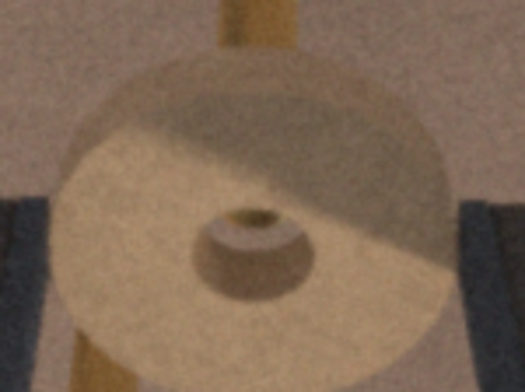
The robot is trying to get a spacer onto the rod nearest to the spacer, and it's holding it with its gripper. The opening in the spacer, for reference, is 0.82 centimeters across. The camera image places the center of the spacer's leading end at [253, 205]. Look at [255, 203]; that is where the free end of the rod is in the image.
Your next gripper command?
It's lined up and straight, so slide it straight on.
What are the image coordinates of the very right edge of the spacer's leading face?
[450, 208]
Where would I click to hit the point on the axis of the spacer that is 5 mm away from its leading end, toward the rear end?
[252, 254]
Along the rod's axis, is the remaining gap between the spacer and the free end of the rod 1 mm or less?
yes
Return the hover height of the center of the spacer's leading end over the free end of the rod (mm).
0.1 mm
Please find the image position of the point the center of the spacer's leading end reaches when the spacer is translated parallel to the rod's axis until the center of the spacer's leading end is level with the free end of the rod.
[253, 203]
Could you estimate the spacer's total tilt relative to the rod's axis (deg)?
0°
